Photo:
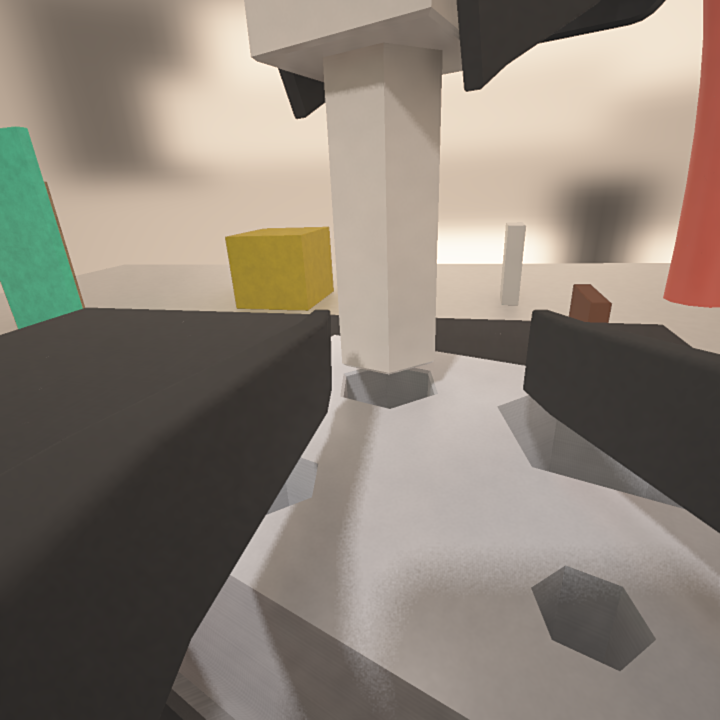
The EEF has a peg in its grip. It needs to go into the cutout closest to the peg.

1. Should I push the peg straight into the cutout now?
Yes. It's lined up and straight, so slide it straight in.
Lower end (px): [387, 355]
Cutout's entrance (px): [387, 382]
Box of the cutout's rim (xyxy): [343, 364, 433, 405]
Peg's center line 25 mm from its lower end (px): [385, 286]
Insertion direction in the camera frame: [0.05, 0.92, 0.38]
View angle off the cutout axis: 64 deg
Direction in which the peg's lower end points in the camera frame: [0.04, 0.93, 0.37]
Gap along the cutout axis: 10.9 mm
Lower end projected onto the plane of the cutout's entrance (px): [387, 382]
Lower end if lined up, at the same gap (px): [387, 355]
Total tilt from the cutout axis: 0 deg
